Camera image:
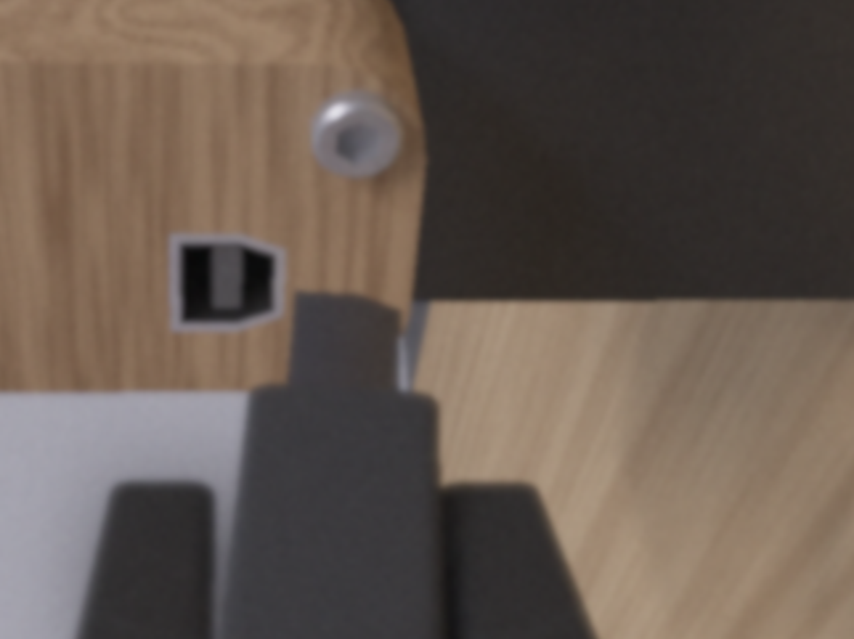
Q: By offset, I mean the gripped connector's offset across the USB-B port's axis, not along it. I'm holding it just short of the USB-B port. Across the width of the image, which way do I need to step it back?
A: To the left.
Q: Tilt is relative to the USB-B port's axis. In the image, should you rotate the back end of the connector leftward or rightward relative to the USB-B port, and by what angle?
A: Rightward, 6°
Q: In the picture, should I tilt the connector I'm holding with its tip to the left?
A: Yes
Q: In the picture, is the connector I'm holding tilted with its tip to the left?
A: No
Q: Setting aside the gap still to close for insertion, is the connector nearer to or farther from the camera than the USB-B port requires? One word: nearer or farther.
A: nearer
